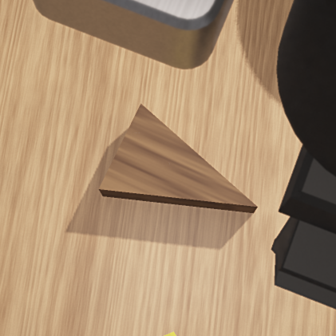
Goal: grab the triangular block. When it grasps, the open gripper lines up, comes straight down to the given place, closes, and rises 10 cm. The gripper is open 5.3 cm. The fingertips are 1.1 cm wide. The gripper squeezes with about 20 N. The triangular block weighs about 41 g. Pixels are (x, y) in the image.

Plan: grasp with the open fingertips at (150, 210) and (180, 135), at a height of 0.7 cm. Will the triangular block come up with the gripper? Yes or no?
Yes
